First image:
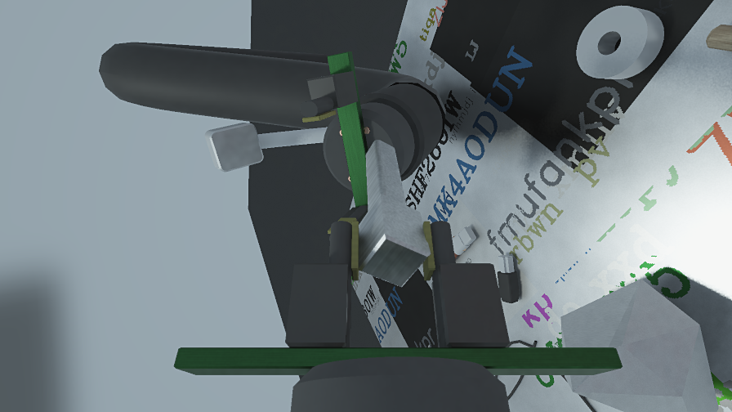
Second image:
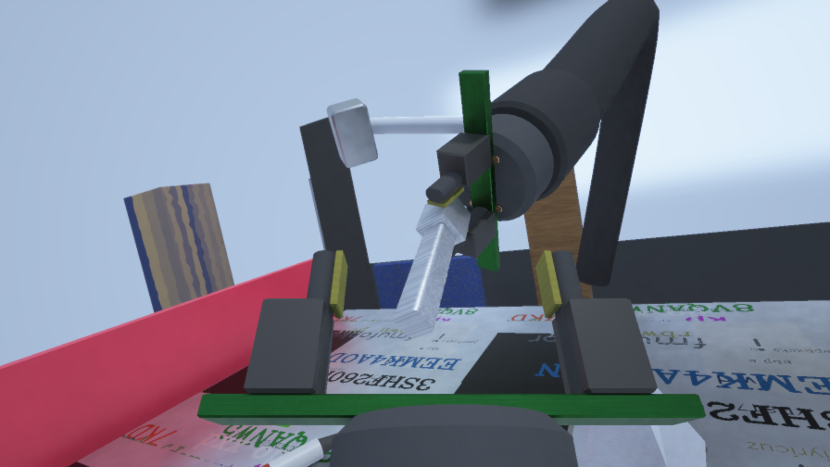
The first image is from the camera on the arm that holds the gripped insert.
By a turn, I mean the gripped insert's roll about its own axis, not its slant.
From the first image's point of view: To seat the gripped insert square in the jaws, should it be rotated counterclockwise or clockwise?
counterclockwise
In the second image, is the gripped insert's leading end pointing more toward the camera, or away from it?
toward
